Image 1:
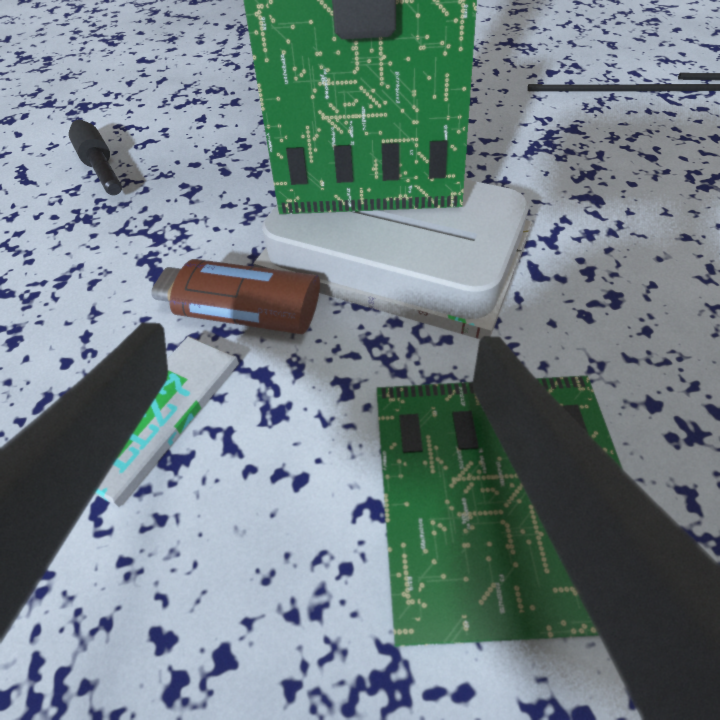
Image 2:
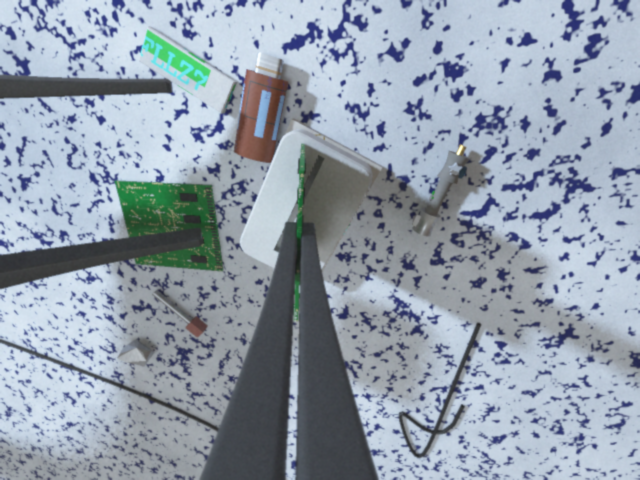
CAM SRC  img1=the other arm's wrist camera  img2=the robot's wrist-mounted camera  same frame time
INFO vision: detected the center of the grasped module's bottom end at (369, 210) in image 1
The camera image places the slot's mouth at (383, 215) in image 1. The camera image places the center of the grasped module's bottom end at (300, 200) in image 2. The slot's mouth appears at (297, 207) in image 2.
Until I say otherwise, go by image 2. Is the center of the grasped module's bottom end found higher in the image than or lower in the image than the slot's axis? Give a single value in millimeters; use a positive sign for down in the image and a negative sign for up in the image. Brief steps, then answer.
Leading end at (300, 200), slot at (297, 207)
Gap along the axis ≈ 0.8 mm
Pushed straight in, it lands at (301, 200)
Its miss has a component of 7.6 px up in the image
Scale that way ≈ 1.81 px/mm
Offset = 7.6 / 1.81 = 4.2 mm
So: -4.2
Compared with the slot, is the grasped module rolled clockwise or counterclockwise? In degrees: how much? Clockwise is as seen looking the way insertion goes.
counterclockwise, 23°
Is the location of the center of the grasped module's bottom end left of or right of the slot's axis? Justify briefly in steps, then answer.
Leading end at (300, 200), slot at (297, 207)
Gap along the axis ≈ 0.8 mm
Pushed straight in, it lands at (301, 200)
Its miss has a component of 4.1 px right
Scale that way ≈ 1.84 px/mm
Offset = 4.1 / 1.84 = 2.2 mm
So: right
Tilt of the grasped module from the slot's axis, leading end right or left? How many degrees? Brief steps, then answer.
Leading end at (300, 200)
50 mm back along its center line: (299, 238)
If it were straight, that would be at (272, 238)
The difference has a component of 25.9 px right
At about 2.5 px/mm, that's 25.9 / 2.5 = 10.4 mm
Its back end leans asin(10.4 / 50) = 12° that way, so its leading end points left
So: left, 12°
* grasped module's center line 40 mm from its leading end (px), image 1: (363, 70)
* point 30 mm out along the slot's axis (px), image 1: (382, 124)
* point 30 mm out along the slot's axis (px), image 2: (282, 228)
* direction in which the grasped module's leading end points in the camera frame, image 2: [-0.05, -0.40, 0.91]
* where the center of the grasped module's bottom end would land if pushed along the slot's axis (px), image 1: (369, 212)
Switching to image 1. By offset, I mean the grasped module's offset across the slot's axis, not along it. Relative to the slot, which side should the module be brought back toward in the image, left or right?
Right
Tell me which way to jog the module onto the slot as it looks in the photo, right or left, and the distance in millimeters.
Right, 4.3 millimeters
